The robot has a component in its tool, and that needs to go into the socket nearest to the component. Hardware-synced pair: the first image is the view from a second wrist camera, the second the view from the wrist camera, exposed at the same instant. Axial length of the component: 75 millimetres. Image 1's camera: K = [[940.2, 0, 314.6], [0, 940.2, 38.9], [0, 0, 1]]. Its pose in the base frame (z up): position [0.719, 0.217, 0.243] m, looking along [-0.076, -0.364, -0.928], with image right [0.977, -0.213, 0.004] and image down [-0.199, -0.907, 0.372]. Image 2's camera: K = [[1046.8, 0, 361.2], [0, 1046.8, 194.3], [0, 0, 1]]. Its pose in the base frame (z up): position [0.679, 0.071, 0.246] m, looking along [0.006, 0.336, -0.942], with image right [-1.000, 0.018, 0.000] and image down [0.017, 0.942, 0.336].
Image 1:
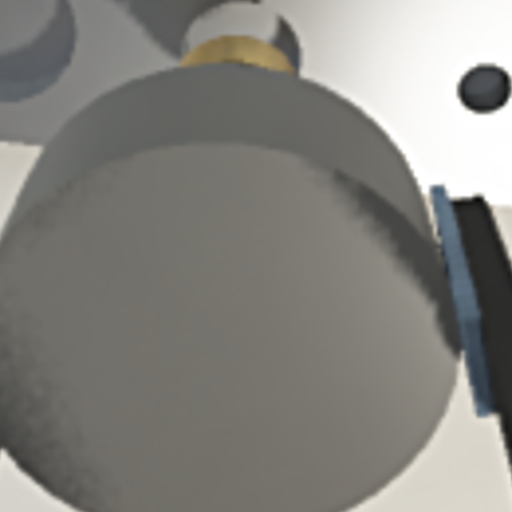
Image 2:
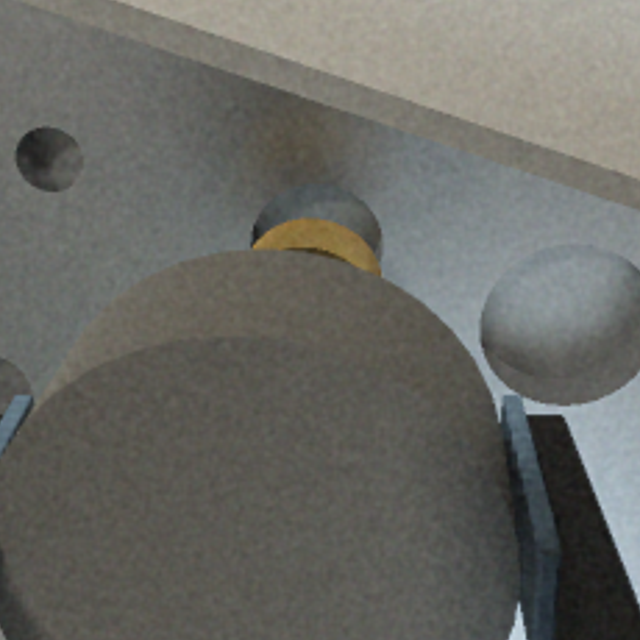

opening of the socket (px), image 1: (241, 58)
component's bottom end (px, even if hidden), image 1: (236, 92)
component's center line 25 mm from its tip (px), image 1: (231, 154)
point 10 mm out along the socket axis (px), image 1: (238, 78)
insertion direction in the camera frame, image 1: [0.00, -0.37, 0.93]
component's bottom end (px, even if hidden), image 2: (312, 281)
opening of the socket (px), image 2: (317, 245)
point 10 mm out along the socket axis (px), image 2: (314, 267)
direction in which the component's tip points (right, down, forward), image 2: [0.05, -0.34, 0.94]
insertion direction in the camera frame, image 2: [0.00, -0.34, 0.94]
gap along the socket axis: 16.4 mm
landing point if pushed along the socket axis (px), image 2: (316, 245)
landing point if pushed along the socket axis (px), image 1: (242, 58)
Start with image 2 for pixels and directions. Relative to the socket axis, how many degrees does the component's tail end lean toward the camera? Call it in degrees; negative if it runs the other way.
0
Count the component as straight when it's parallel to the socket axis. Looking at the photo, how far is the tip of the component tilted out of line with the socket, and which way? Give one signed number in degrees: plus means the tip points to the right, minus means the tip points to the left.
3°
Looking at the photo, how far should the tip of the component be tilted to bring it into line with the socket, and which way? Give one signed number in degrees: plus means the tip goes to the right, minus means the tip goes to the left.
-3°
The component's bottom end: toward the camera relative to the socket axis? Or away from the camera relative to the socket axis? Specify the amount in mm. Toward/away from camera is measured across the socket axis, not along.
0.1 mm toward
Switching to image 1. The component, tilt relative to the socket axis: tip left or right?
left
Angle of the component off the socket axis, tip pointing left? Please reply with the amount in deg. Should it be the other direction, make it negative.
+2
